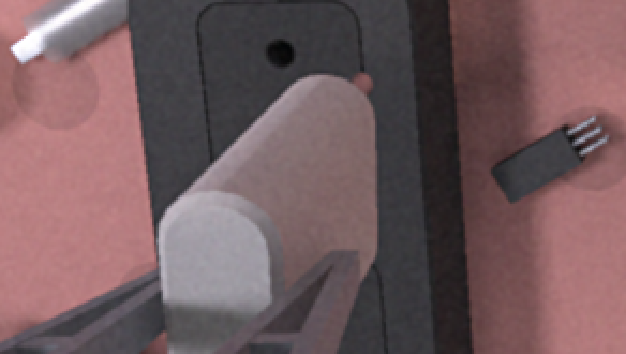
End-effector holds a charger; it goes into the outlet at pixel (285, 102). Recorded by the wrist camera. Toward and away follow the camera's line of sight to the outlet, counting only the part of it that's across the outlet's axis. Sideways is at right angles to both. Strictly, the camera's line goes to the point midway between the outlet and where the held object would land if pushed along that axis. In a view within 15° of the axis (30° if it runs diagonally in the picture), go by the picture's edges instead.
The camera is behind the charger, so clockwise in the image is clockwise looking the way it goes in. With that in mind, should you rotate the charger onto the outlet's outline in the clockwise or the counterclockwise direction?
Rotate it in the counterclockwise direction.
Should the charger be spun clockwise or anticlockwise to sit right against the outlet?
anticlockwise
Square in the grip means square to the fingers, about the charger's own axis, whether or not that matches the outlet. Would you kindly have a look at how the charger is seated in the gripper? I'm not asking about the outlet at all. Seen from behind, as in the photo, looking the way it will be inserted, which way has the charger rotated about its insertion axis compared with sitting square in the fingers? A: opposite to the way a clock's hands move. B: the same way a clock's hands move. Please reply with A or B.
B
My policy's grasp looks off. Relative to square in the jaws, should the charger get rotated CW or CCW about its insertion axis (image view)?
CCW
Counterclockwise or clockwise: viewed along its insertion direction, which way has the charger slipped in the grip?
It has slipped clockwise in the grip.
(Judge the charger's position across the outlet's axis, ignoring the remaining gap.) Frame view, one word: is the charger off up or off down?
down
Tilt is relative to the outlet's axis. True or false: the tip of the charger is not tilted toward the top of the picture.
False
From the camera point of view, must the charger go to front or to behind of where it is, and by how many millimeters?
To behind, 22.4 mm
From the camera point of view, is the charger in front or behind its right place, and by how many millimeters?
In front, 22.4 mm
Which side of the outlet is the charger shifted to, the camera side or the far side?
The camera side, 22.4 mm.
